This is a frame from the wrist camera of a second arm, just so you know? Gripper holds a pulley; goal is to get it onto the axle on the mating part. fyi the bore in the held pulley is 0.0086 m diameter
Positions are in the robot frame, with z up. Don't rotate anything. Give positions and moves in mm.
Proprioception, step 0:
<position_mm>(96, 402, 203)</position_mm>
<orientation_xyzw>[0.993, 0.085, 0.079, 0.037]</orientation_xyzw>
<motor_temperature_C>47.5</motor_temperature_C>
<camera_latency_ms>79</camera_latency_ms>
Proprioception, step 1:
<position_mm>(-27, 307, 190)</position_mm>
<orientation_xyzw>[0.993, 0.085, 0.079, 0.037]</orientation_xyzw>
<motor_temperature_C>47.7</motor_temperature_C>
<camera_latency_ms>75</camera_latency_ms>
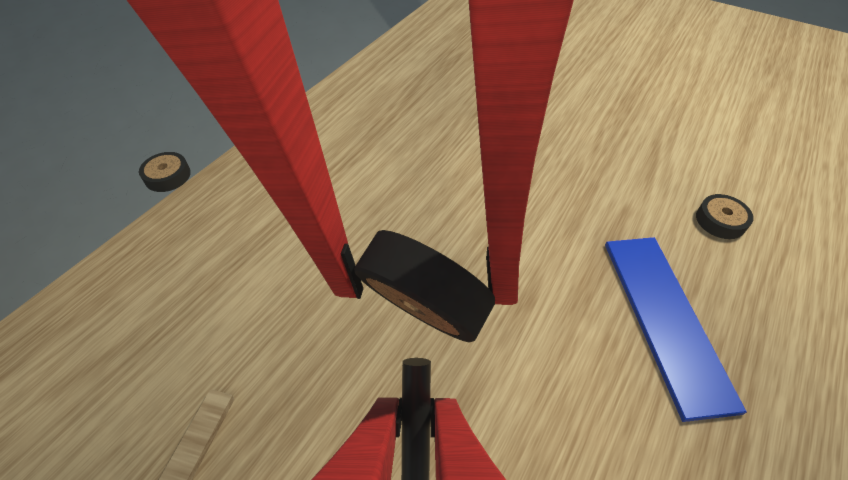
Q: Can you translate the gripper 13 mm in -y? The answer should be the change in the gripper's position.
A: (0, -13, 0)
